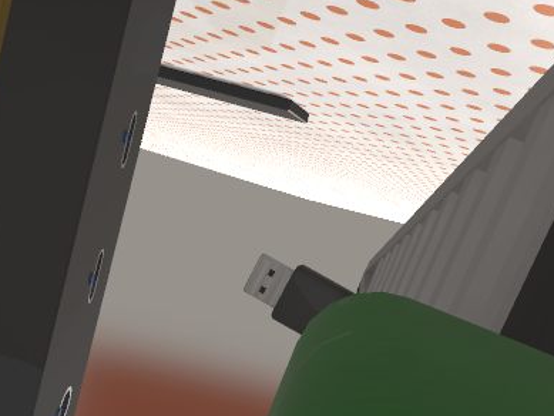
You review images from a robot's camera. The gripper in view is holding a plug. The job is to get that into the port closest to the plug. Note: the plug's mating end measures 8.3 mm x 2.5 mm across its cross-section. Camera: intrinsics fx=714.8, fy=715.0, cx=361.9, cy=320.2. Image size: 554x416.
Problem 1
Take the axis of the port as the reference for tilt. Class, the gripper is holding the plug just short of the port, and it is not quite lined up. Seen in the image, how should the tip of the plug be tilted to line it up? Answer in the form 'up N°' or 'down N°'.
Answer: down 14°

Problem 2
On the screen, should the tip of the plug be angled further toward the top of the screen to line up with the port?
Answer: No

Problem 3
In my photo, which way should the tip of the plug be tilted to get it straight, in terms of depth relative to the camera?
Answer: Toward the camera

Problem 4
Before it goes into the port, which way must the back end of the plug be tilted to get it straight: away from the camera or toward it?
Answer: The back end must be tilted 10° away from the camera.

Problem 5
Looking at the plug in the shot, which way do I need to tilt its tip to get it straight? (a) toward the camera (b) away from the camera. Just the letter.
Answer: a

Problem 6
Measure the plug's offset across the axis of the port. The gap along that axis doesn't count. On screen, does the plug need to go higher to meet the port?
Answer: No

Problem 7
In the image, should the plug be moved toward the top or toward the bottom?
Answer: Bottom
